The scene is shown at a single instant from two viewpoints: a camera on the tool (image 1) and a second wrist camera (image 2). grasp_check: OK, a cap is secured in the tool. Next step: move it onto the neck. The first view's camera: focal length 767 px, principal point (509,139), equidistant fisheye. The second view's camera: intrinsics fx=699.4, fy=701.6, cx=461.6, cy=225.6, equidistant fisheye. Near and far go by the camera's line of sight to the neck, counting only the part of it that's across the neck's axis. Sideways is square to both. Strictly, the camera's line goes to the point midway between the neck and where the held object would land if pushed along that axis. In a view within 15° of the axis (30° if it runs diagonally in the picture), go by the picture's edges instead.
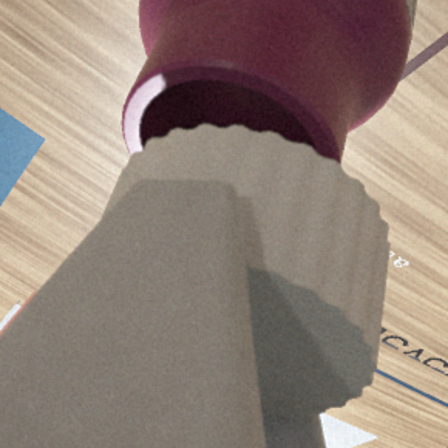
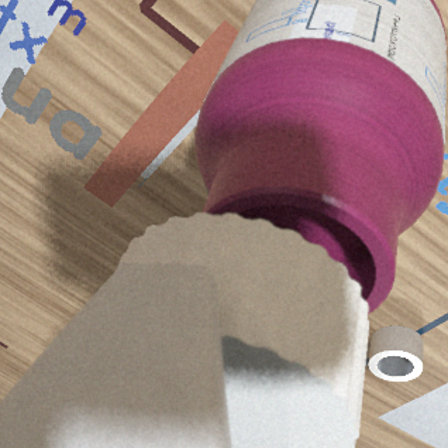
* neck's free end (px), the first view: (226,153)
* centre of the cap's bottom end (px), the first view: (250,229)
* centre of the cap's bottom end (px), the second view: (240,308)
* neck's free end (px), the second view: (292,268)
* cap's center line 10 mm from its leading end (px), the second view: (228,357)
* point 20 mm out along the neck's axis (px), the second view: (273,358)
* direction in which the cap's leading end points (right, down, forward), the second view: [-0.01, -0.69, 0.72]
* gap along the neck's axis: 12.7 mm
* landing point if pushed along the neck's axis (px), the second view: (255,254)
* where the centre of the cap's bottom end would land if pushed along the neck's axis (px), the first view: (267,169)
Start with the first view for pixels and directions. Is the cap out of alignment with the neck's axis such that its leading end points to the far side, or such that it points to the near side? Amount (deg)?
0 degrees
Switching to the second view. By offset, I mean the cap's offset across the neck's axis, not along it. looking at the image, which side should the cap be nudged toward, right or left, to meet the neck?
right
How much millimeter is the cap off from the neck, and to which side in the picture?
7.1 mm to the left
